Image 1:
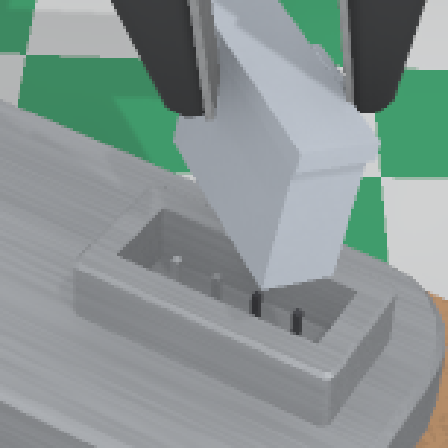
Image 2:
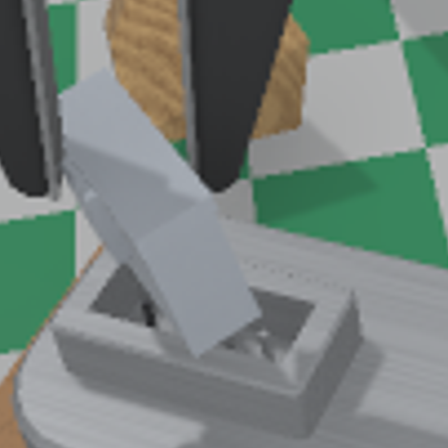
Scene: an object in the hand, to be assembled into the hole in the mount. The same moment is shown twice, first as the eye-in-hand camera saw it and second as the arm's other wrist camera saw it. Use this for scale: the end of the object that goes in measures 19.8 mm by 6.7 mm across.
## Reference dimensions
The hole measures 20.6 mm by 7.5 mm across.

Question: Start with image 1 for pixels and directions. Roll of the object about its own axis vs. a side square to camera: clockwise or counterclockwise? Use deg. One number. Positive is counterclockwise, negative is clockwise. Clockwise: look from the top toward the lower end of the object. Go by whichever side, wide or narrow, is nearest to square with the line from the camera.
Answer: 33

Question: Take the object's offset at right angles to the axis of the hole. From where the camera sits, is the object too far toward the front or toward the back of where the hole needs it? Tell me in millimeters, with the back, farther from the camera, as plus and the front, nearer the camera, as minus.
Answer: +1.6 mm

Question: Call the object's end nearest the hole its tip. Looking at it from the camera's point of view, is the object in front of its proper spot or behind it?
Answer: behind

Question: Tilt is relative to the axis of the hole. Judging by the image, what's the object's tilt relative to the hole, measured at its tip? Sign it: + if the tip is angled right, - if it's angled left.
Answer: -8°

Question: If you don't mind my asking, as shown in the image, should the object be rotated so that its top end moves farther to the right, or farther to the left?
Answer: Its top end should move 8° farther to the left.

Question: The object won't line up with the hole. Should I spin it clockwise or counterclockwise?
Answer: Spin it 35° counterclockwise.

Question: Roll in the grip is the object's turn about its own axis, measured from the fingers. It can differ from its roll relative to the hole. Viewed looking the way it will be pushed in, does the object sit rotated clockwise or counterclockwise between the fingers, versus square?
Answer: counterclockwise

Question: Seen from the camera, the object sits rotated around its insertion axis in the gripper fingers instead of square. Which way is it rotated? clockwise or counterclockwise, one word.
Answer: counterclockwise

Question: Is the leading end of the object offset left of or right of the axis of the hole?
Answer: Right

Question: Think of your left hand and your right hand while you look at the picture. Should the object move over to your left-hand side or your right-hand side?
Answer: It should move over to the left-hand side.
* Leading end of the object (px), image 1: [249, 209]
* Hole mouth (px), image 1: [237, 273]
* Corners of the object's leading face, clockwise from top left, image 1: [172, 143], [239, 134], [331, 279], [260, 292]
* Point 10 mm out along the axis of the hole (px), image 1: [242, 190]
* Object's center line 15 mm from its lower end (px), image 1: [283, 75]
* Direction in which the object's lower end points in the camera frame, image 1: [-0.26, 0.80, 0.54]
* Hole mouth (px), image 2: [200, 306]
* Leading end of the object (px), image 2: [180, 272]
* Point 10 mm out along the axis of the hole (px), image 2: [180, 229]
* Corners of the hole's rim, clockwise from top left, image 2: [125, 255], [316, 303], [282, 363], [86, 310]
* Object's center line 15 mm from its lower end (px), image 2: [122, 156]
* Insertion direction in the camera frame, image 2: [0.14, 0.75, 0.65]
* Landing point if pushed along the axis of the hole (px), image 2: [193, 321]
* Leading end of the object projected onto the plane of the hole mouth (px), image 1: [246, 261]
